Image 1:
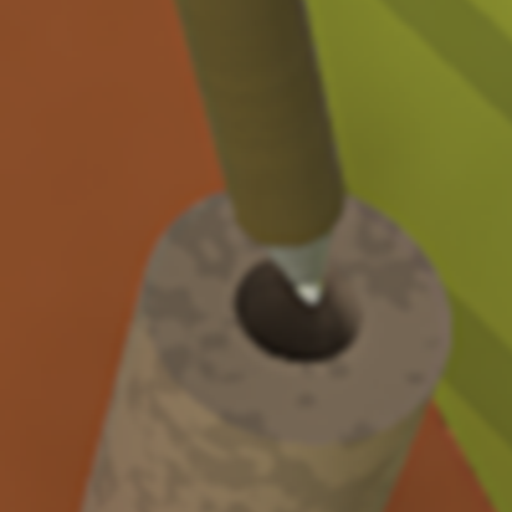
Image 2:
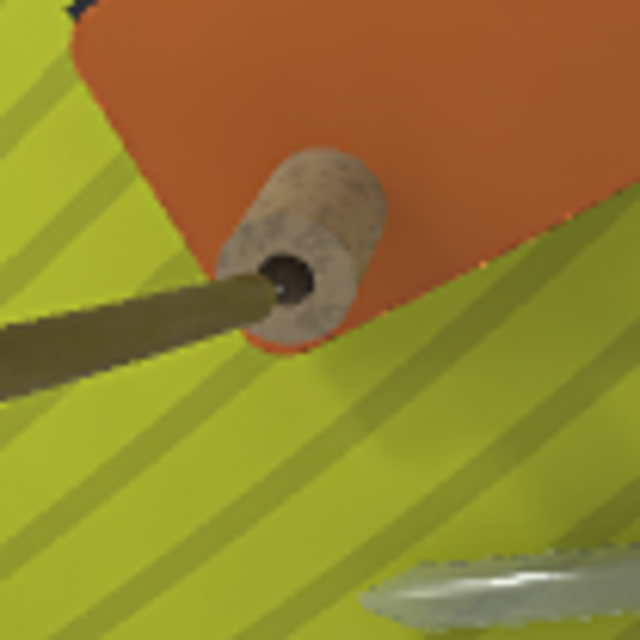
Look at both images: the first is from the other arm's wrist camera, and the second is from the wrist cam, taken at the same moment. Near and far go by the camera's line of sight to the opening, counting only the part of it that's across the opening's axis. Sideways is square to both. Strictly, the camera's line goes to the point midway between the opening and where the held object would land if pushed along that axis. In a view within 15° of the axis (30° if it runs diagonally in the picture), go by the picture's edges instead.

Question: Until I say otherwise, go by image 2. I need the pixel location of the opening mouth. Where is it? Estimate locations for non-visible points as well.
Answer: (284, 280)

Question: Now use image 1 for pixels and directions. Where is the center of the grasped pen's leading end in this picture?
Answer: (312, 296)

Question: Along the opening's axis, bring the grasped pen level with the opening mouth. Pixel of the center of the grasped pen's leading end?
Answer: (305, 318)

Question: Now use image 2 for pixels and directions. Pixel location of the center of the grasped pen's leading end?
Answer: (276, 290)

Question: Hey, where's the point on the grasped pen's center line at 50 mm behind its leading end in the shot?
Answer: (152, 325)

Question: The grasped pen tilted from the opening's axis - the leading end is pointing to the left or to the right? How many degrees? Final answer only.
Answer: right, 13 degrees

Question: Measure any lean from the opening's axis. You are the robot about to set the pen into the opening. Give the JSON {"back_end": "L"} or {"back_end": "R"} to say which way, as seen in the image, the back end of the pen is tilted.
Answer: {"back_end": "L"}

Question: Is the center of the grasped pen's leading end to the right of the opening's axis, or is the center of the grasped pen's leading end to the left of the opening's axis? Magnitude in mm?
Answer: left, 0.3 mm

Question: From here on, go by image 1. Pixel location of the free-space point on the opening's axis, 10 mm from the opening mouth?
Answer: (326, 225)

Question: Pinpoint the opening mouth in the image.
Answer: (298, 308)

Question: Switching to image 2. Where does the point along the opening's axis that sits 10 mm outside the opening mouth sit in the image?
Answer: (270, 306)

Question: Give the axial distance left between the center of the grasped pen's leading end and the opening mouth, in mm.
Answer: 2.7 mm

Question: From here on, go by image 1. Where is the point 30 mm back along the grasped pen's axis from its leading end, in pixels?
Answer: (251, 43)

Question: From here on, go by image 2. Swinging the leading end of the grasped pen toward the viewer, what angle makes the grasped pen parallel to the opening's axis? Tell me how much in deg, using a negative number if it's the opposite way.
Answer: 14

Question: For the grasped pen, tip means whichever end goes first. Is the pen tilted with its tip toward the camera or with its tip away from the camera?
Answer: It's tilted 14° with its tip away from the camera.

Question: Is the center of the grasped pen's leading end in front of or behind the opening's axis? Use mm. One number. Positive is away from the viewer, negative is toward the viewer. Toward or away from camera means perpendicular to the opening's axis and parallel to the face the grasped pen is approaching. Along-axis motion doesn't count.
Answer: 0.8

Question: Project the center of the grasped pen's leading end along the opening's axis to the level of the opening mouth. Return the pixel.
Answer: (280, 283)
